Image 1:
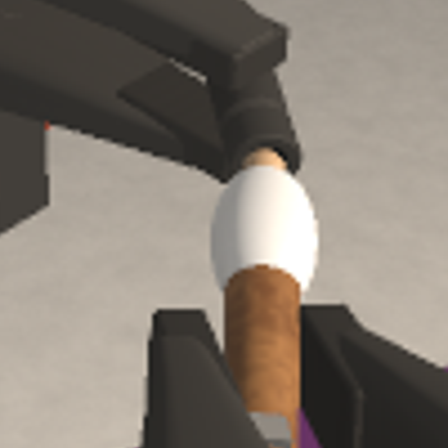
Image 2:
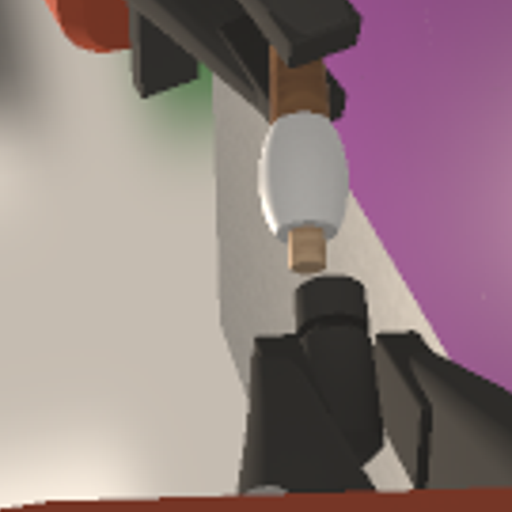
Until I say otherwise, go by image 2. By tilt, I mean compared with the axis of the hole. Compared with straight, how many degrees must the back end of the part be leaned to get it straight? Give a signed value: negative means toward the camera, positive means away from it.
+10°
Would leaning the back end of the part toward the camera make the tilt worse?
Yes
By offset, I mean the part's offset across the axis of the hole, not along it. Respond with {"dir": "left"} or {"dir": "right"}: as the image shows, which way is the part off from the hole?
{"dir": "left"}
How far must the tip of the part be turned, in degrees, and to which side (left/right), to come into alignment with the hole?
3 degrees, right
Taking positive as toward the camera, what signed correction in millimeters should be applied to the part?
-1.6 mm
